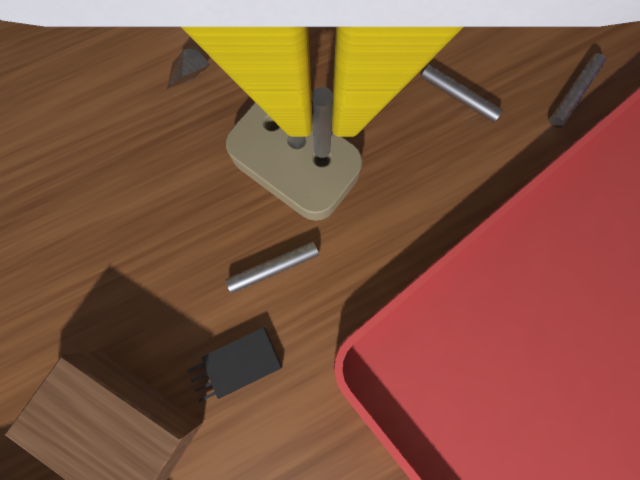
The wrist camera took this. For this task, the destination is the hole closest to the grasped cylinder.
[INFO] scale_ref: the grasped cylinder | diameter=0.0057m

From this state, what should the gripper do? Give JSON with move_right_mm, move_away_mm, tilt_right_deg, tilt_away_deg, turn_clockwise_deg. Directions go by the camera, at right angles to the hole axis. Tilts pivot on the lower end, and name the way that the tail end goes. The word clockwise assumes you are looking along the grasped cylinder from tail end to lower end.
{"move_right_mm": 0.0, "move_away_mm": -0.1, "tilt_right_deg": 0, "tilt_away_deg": 0, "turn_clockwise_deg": 0}
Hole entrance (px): (322, 158)
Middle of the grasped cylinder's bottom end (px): (322, 149)
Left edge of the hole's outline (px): (313, 158)
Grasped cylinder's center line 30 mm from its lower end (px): (322, 103)
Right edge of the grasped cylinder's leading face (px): (330, 149)
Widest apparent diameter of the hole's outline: 17 px
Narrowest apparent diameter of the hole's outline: 15 px
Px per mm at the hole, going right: 2.8
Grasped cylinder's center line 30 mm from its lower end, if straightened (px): (322, 103)
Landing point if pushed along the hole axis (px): (322, 158)
